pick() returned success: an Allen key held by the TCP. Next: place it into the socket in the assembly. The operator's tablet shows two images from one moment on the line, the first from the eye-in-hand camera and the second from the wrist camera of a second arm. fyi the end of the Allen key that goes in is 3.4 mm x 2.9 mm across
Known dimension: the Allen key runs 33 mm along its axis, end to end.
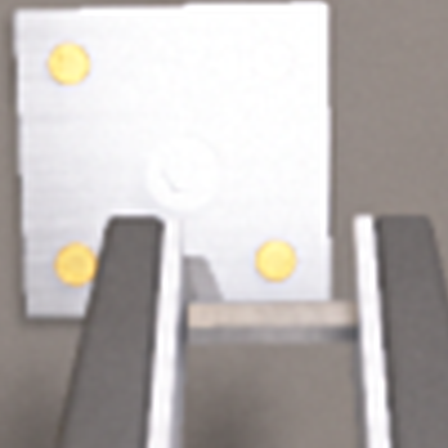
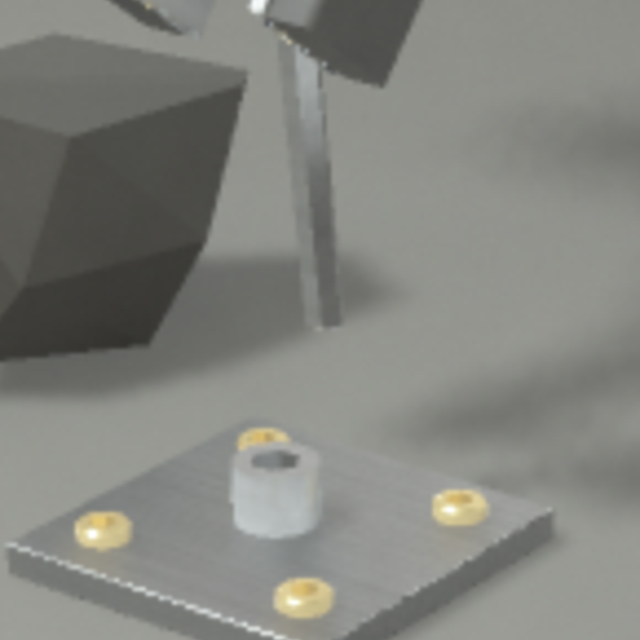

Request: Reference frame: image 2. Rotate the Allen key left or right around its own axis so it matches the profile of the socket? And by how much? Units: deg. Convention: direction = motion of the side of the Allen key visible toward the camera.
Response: Hard to tell from this view: somewhere between 7° left and 24° right. I'd look again from closer, or from another side.

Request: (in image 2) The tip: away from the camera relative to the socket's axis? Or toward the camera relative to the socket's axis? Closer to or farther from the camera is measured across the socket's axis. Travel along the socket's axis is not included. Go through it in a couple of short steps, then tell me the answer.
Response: Tip at [325, 324], socket at [275, 460]
Gap along the axis ≈ 8.3 mm
Pushed straight in, it lands at [328, 421]
Its miss has a component of 38.0 px away from the camera
Scale that way ≈ 5.06 px/mm
Offset = 38.0 / 5.06 = 7.5 mm
Answer: away

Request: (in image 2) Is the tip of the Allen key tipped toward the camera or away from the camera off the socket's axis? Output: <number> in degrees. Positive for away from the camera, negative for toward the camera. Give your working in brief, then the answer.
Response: If it were straight, the Allen key would be seen about 68° from end-on
It's seen about 71° from end-on
Its rear end leans 71 - 68 = 3° away from the camera, so its tip points toward the camera
Answer: -3

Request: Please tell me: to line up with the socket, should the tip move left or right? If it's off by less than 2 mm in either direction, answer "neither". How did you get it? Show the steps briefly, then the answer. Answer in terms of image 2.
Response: Tip at [325, 324], socket at [275, 460]
Gap along the axis ≈ 8.3 mm
Pushed straight in, it lands at [328, 421]
Its miss has a component of 53.5 px right
Scale that way ≈ 12.33 px/mm
Offset = 53.5 / 12.33 = 4.3 mm
Answer: left

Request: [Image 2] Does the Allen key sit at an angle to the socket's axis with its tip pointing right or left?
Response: right

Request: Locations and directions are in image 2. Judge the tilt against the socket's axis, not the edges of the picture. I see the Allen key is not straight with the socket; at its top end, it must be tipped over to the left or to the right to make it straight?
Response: It must be tipped to the right.
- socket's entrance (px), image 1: [182, 173]
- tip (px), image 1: [194, 269]
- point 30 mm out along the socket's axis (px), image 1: [161, 198]
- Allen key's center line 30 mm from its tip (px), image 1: [209, 319]
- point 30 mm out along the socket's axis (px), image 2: [262, 88]
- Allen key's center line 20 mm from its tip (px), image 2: [301, 74]
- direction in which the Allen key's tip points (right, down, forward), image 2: [0.06, 0.83, 0.55]
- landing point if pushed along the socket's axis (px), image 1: [198, 258]

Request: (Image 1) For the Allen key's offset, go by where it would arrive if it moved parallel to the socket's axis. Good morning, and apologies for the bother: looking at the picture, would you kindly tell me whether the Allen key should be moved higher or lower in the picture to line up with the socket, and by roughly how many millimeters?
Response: Higher, by 8.6 mm
